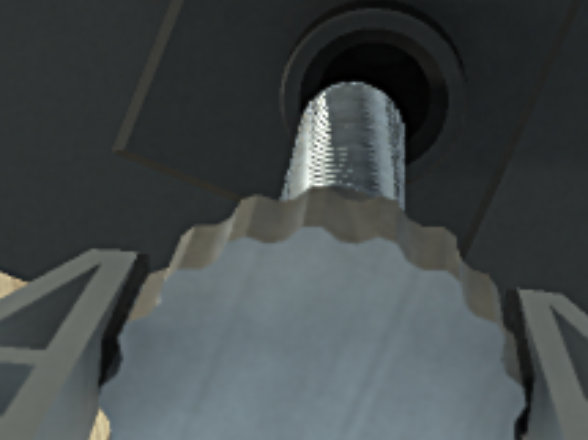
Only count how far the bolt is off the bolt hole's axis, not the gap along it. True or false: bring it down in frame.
False
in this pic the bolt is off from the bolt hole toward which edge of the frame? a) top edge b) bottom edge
b
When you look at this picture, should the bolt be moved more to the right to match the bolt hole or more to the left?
right
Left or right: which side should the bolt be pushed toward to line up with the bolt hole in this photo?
right
